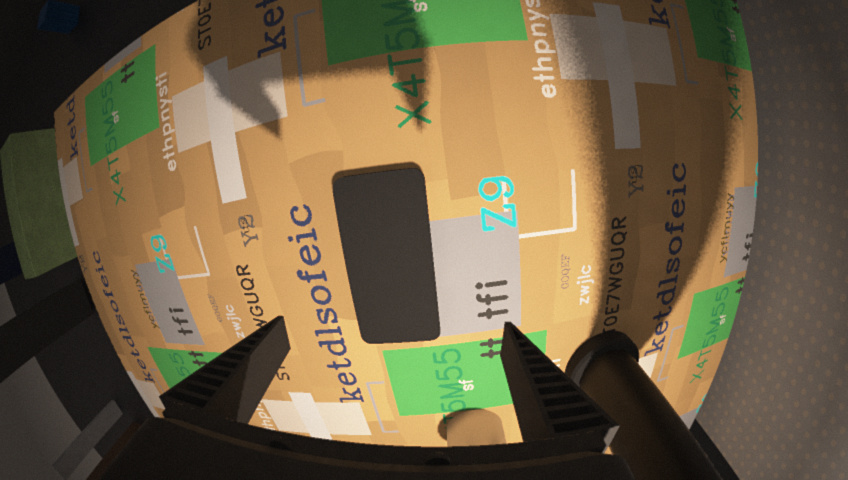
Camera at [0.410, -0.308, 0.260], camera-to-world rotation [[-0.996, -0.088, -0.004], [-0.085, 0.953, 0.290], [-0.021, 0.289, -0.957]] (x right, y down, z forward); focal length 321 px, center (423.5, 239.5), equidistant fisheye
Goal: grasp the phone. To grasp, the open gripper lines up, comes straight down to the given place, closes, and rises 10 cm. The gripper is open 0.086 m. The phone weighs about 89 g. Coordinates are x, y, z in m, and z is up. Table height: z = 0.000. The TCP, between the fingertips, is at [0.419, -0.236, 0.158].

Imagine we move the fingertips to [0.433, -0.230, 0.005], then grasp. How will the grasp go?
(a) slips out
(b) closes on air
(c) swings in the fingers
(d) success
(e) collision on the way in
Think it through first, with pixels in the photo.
Open fingertips: [345, 237] and [446, 238]
Their height above the table: 0.005 m
Way in: a finger hits the phone at [342, 248].
Answer: e

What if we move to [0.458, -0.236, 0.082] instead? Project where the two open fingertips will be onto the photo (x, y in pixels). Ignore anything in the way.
[280, 259] and [413, 261]

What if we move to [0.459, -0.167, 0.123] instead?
[265, 383] and [399, 397]
